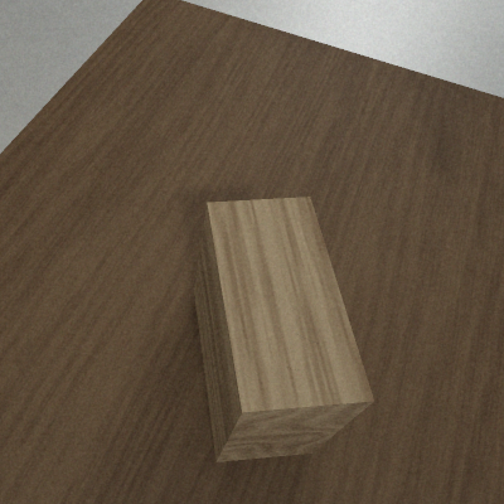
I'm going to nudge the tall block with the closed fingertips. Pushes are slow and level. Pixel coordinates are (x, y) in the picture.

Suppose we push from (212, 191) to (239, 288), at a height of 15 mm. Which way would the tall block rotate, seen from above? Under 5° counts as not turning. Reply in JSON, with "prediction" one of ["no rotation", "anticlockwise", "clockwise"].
{"prediction": "no rotation"}
